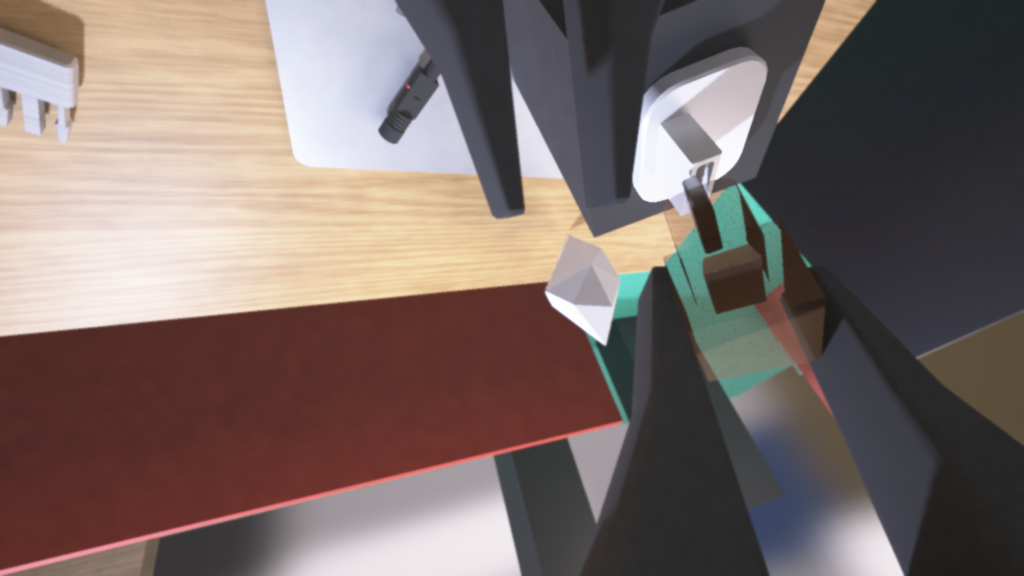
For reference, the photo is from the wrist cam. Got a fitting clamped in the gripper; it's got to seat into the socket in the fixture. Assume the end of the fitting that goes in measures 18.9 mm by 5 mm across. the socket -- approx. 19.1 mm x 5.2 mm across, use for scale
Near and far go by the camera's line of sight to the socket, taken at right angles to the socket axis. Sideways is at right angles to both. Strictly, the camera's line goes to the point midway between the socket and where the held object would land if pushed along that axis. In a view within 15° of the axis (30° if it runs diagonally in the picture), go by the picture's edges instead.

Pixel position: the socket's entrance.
(700, 187)
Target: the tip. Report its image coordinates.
(695, 198)
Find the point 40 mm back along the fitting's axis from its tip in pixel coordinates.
(741, 309)
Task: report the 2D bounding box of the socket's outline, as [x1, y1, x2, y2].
[688, 161, 714, 209]
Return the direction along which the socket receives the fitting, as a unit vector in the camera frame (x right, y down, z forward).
[-0.26, -0.80, 0.53]
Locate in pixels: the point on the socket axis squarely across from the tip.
(706, 194)
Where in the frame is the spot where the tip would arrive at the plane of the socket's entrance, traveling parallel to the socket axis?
(689, 191)
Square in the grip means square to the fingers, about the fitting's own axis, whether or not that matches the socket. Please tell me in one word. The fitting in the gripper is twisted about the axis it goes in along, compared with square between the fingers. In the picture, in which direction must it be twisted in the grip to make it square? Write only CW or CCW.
CW
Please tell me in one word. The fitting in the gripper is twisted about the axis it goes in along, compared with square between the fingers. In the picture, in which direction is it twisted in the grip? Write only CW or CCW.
CCW
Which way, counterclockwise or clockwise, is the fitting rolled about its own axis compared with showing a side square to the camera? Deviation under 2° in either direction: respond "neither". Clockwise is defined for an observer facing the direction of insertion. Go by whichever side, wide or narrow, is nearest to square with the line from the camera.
clockwise
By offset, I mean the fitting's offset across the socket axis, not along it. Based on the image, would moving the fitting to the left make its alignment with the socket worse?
Yes
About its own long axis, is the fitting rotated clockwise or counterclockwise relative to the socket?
counterclockwise
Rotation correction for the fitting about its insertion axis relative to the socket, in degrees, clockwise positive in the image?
+16
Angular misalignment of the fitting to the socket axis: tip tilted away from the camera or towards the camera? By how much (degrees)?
away, 13°
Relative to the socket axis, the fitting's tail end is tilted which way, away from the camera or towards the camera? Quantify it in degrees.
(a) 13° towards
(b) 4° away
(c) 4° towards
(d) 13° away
a
